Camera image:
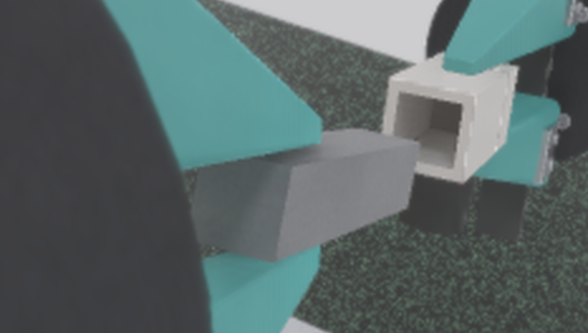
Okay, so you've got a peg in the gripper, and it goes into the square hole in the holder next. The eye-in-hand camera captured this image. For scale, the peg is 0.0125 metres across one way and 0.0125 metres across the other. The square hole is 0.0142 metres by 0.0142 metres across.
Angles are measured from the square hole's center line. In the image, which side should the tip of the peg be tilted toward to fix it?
Right
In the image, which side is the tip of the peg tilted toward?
Left
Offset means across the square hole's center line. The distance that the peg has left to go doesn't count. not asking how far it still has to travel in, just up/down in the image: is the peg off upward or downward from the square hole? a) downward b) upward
a
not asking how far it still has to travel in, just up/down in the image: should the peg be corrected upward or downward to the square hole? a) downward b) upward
b
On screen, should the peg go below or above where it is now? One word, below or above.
above
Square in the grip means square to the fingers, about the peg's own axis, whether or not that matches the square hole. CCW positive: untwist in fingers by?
+10.6°
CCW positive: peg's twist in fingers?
-10.6°
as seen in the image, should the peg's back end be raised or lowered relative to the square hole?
it should be lowered.
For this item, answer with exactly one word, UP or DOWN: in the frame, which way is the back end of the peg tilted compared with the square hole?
UP
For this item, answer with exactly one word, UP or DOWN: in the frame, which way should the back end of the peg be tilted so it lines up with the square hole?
DOWN
